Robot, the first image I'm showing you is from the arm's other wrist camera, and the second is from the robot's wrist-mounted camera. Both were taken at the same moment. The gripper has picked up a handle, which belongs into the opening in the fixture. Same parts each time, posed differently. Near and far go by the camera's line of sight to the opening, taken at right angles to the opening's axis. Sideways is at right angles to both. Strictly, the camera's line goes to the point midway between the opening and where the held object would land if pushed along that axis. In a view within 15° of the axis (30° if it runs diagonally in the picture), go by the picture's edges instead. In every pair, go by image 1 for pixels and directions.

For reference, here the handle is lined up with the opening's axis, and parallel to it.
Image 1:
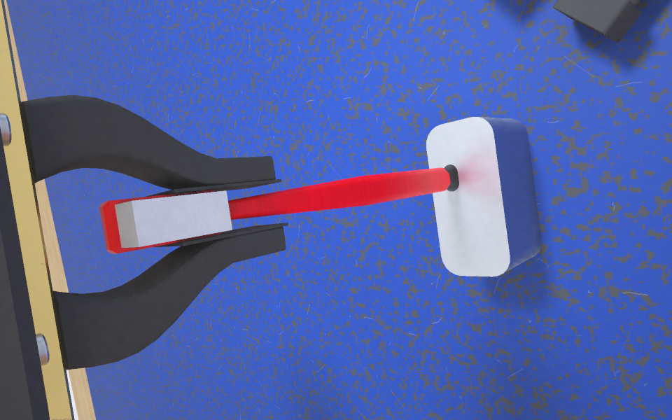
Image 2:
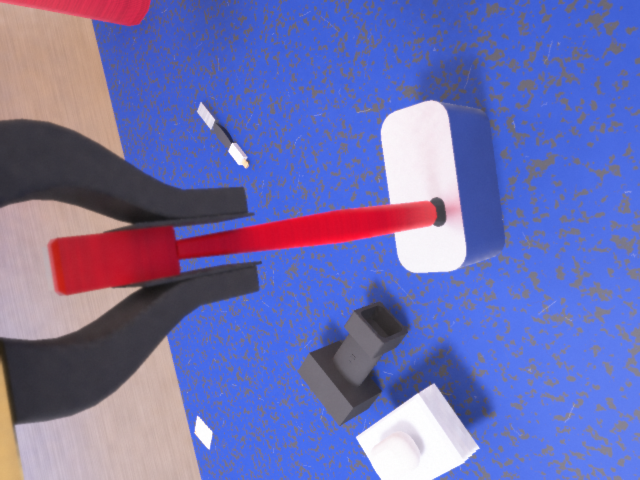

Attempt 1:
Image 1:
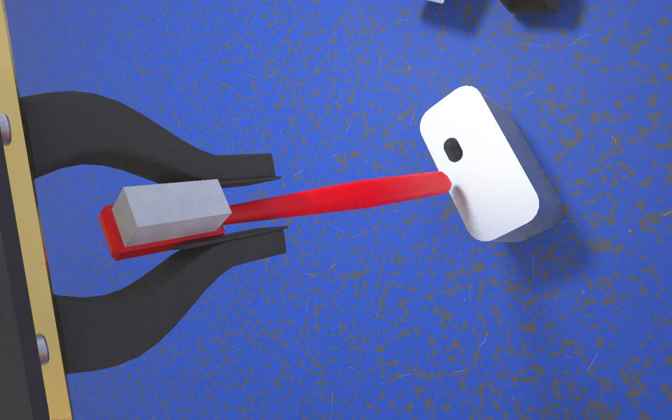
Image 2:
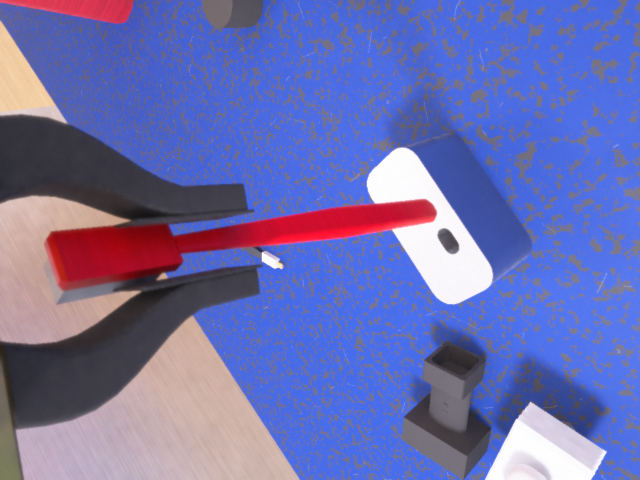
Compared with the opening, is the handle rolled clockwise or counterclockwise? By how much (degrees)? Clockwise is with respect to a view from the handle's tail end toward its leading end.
Counterclockwise, 1.1°
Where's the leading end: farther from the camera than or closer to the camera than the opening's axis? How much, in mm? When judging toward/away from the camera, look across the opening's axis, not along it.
Closer, 6 mm
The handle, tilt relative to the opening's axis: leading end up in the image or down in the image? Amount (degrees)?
Up, 11.6°
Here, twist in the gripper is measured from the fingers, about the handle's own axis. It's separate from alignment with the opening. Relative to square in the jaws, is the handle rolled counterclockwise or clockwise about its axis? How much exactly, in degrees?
Counterclockwise, 24.7°
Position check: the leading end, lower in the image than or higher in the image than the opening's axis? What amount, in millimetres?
Lower, 14 mm

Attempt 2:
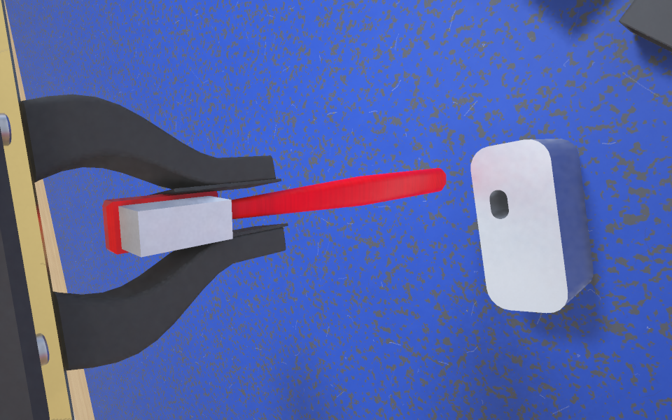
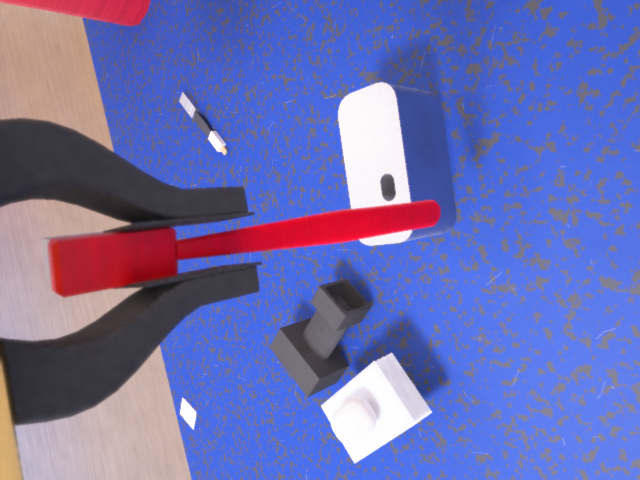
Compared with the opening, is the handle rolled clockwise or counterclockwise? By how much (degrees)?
Clockwise, 11.7°
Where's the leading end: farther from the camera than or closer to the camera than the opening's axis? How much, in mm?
Farther, 21 mm
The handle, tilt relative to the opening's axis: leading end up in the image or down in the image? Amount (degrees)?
0.0°
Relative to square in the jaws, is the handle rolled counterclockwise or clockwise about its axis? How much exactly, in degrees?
Clockwise, 11.7°
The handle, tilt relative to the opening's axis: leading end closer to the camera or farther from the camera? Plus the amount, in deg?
Farther, 0.8°
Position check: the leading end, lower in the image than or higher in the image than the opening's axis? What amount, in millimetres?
Higher, 15 mm
